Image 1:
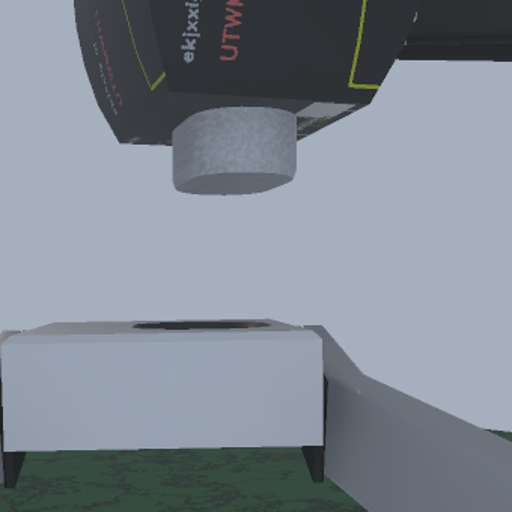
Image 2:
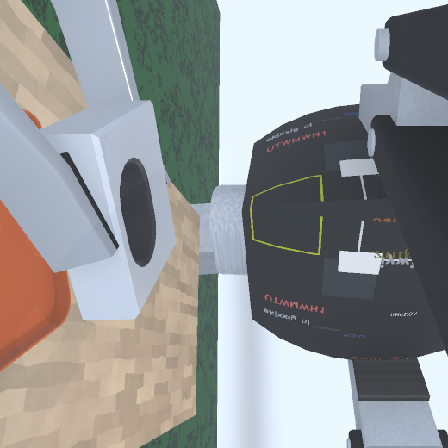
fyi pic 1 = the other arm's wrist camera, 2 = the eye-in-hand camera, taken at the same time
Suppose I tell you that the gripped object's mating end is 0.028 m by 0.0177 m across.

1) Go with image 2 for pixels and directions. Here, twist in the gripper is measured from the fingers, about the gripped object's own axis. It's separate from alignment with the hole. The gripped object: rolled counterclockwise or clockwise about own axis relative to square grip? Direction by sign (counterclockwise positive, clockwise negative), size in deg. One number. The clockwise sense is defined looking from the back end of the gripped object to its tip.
13
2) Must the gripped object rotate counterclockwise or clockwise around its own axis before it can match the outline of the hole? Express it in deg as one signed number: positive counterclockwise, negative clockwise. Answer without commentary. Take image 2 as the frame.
-13
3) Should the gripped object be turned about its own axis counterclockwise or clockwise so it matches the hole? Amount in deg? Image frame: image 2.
Clockwise, 13°
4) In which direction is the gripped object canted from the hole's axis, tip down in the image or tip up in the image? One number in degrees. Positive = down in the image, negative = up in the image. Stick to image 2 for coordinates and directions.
-2
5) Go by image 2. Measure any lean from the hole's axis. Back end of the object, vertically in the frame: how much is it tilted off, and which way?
2°, down
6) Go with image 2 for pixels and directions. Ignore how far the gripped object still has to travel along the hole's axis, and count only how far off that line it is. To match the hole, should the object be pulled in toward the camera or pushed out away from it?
Pushed out
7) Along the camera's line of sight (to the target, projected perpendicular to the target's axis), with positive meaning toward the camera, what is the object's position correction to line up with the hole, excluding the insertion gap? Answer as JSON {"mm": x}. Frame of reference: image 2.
{"mm": -3.8}
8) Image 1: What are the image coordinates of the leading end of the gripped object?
(232, 184)
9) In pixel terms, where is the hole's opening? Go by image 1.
(200, 324)
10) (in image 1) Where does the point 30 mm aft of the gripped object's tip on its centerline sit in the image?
(232, 4)
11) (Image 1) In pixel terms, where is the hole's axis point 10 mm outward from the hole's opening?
(199, 265)
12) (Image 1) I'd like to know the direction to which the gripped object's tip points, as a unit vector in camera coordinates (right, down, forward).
[0.00, 1.00, 0.05]
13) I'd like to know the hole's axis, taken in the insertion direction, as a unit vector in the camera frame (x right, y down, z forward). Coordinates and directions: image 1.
[0.02, 1.00, 0.08]
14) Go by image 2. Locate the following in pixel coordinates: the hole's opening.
(140, 213)
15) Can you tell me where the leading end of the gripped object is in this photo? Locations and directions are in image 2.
(218, 230)
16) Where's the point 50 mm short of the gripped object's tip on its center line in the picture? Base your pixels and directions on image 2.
(392, 232)
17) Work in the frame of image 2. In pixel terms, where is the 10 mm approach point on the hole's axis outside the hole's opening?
(174, 212)
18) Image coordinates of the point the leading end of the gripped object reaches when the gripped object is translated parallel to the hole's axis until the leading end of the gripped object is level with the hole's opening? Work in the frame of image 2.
(135, 232)
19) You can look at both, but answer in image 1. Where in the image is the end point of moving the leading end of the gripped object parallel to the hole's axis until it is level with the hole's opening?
(233, 323)
